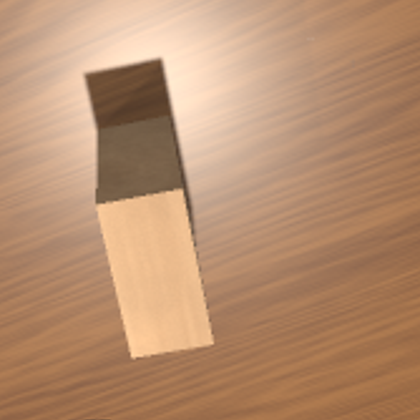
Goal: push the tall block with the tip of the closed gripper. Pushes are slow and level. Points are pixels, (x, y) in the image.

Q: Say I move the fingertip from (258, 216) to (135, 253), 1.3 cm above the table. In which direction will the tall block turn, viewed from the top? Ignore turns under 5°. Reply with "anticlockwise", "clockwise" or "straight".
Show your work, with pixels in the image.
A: In the image, it goes mostly left.
The center of mass is at (151, 229). Projected to the push's height, it's at (149, 205).
The push's line passes below the center of mass.
Pushing left, below the center of mass, turns it clockwise.
Answer: clockwise
